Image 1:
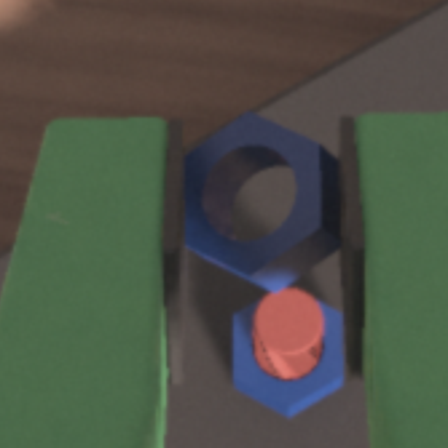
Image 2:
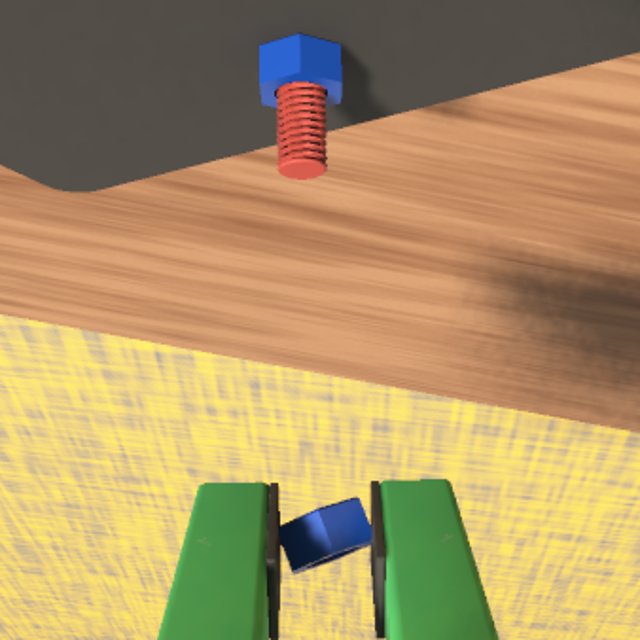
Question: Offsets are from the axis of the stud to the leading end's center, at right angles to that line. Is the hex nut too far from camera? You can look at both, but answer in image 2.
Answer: No
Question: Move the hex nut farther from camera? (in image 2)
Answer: Yes
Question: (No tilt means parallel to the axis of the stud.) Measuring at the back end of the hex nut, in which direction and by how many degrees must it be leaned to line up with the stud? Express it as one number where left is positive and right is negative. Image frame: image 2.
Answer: +20°
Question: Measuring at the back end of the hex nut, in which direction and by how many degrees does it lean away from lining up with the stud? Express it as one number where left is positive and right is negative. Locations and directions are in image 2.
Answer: -20°
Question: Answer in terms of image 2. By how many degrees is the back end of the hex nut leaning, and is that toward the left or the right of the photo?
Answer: 20°, toward the right.
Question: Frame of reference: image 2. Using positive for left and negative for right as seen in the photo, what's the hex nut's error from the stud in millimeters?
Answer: -1.1 mm
